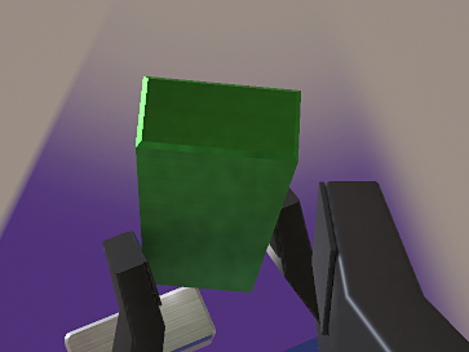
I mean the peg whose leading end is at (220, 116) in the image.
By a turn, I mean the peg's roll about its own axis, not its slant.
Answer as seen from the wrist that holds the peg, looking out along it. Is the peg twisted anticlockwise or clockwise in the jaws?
anticlockwise
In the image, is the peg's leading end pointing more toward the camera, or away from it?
toward
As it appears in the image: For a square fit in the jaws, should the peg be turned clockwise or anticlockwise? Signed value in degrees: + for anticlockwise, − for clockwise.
27.3
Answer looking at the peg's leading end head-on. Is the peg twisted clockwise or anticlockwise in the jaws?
clockwise
